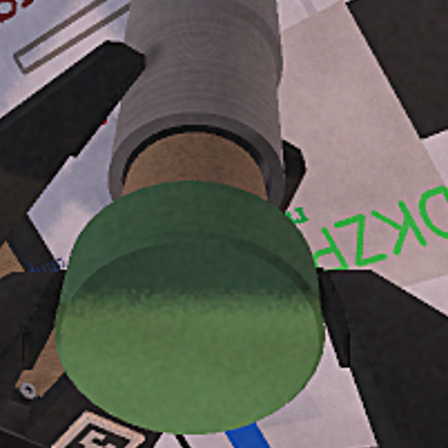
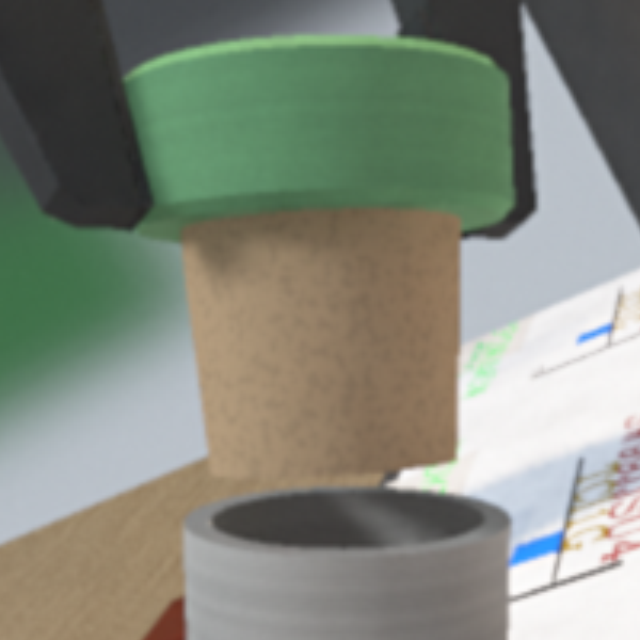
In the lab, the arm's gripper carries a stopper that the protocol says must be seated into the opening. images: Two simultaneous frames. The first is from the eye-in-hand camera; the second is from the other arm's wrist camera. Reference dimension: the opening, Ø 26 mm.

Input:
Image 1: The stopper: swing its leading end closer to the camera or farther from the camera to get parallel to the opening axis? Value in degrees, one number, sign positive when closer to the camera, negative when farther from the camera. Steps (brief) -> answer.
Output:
If it were straight, the stopper would be seen about 40° from end-on
It's seen about 34° from end-on
Its back end leans 40 - 34 = 6° closer to the camera, so its leading end points farther from the camera
Answer: 6
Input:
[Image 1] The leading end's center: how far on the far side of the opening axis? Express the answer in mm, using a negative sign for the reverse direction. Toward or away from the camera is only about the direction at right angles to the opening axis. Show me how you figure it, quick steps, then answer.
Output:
Image 1: leading end at (194, 192), opening at (196, 184)
Image 2: leading end at (335, 465), opening at (348, 516)
Let g be the gap along the axis, d the offset away from image 1's camera, and s the offset to the right in image 1
s ≈ -0.2 mm
In image 1 it looks 1.4 mm out along the axis: 0.64 g + 0.77 d = 1.4
In image 2 it looks 4.9 mm out along the axis: 0.98 g - 0.18 d + 0.11 s = 4.9
Solving: g = 4.6 mm, d = -2.0 mm
Answer: -2.0
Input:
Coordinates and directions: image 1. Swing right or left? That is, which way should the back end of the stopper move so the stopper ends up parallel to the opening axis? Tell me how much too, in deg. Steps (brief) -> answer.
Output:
Leading end at (194, 192)
30 mm back along its center line: (190, 315)
If it were straight, that would be at (188, 331)
The difference has a component of 1.7 px right
At about 7.19 px/mm, that's 1.7 / 7.19 = 0.2 mm
Its back end leans asin(0.2 / 30) = 0° that way
Answer: 0 degrees
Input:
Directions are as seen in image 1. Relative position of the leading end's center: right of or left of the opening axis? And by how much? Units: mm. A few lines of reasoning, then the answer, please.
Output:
Leading end at (194, 192), opening at (196, 184)
Gap along the axis ≈ 4.7 mm
Pushed straight in, it lands at (195, 175)
Its miss has a component of 1.2 px left
Scale that way ≈ 5.75 px/mm
Offset = 1.2 / 5.75 = 0.2 mm
Answer: Left, 0.2 mm
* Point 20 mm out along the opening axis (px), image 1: (192, 267)
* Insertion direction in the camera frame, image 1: [0.01, -0.57, 0.82]
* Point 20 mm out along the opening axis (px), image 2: (347, 304)
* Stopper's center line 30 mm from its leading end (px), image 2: (317, 146)
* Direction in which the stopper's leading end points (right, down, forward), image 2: [0.05, 0.99, 0.10]
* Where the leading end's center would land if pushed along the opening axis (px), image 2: (335, 513)
